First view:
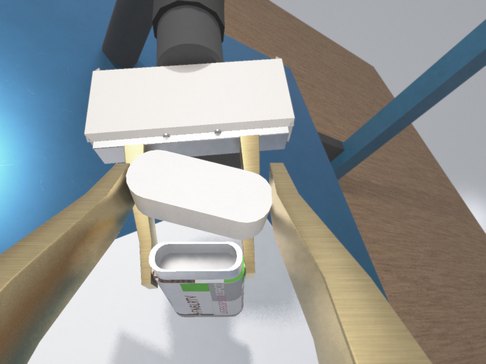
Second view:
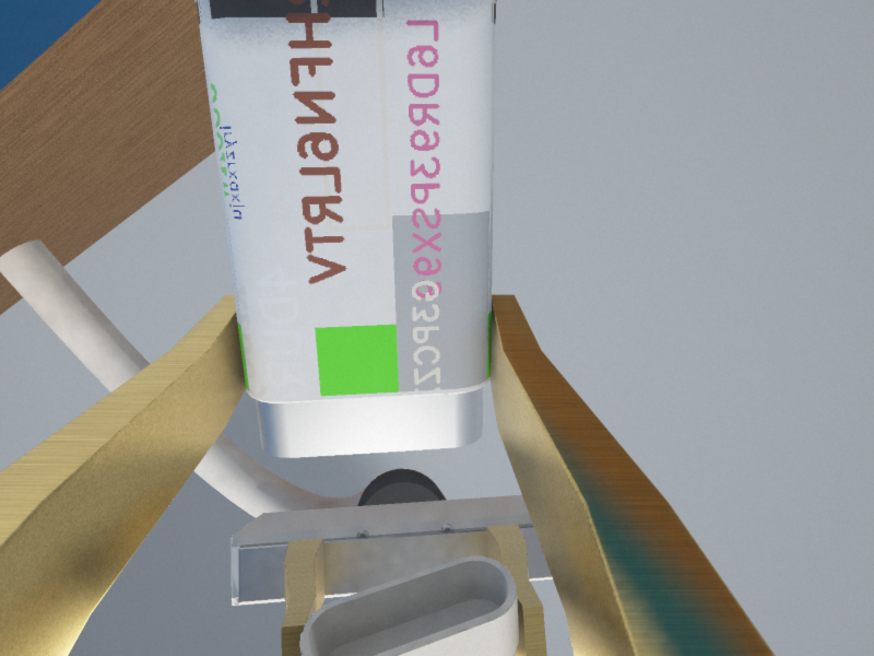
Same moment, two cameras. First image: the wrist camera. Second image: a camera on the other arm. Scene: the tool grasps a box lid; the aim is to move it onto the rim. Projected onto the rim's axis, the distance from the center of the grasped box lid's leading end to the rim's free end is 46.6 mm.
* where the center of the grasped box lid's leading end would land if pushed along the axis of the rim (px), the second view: [405, 437]
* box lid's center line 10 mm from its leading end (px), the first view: [200, 192]
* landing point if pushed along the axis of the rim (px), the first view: [209, 251]
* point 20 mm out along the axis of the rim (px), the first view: [191, 239]
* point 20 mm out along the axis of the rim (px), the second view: [378, 511]
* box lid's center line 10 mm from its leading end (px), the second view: [415, 638]

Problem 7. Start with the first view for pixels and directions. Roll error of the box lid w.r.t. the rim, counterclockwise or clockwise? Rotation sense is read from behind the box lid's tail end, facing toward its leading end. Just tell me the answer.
clockwise

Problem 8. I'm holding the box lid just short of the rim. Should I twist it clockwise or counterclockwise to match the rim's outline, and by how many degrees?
Counterclockwise, 14 degrees.

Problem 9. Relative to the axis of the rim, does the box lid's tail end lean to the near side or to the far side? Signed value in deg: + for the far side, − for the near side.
-4

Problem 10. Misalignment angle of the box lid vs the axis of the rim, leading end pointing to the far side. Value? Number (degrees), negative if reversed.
+4
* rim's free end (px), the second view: [374, 434]
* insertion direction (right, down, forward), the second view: [-0.02, -0.95, -0.31]
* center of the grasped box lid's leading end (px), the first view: [200, 204]

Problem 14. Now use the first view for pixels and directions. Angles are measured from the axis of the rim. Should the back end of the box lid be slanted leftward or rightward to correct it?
It should be slanted leftward.

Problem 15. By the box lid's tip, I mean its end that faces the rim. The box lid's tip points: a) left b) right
a

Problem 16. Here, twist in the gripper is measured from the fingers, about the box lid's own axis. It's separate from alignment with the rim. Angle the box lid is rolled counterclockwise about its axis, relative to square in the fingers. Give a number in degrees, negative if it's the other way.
-14
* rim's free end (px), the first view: [195, 256]
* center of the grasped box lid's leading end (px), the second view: [411, 608]
